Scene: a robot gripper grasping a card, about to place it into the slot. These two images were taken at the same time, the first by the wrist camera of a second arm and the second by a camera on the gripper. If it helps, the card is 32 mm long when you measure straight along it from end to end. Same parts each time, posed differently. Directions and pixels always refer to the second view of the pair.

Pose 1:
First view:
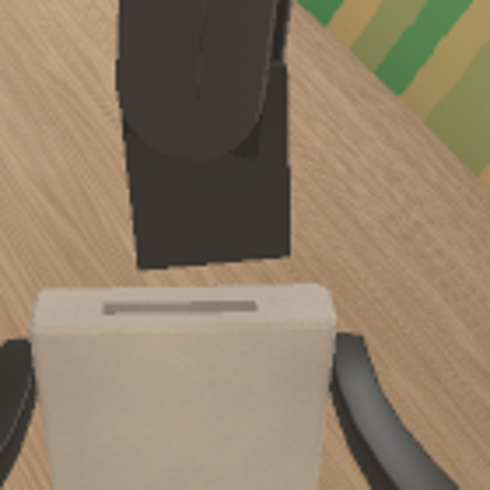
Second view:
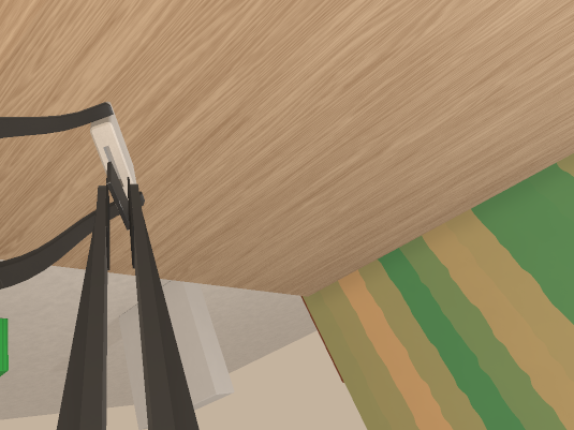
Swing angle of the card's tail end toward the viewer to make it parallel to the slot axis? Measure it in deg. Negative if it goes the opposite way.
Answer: -3
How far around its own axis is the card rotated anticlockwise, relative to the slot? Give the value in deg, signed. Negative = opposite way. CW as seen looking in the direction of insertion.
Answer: 3

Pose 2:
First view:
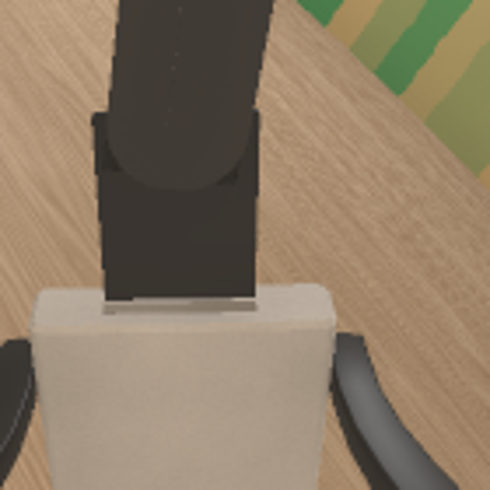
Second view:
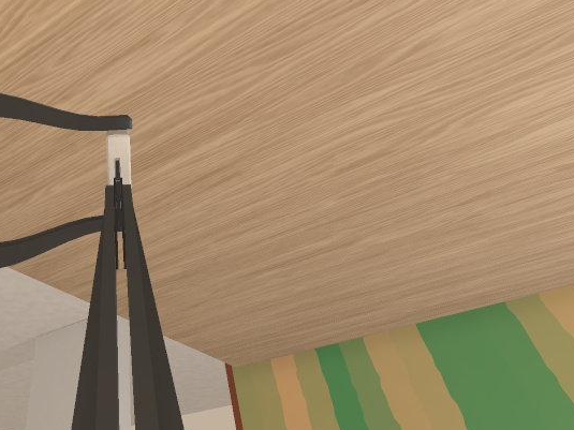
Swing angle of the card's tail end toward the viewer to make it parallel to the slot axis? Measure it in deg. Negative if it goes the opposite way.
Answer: 0
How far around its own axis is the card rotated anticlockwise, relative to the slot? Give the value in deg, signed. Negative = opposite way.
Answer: 0
